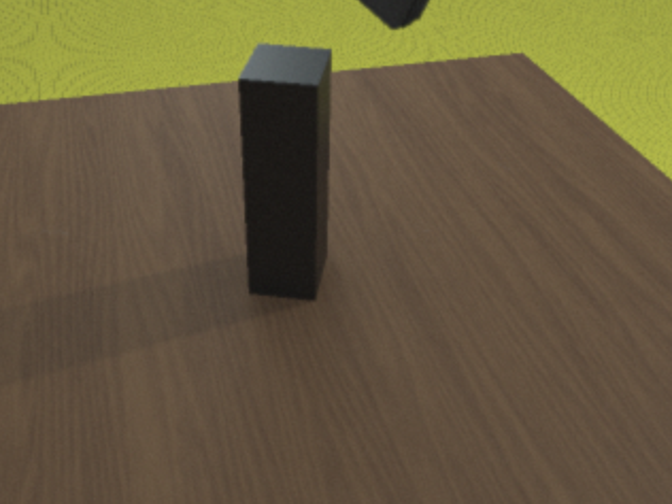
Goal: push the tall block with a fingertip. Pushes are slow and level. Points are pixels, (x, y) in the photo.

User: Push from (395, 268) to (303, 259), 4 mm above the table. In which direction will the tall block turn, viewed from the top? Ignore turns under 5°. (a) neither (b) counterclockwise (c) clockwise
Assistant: b
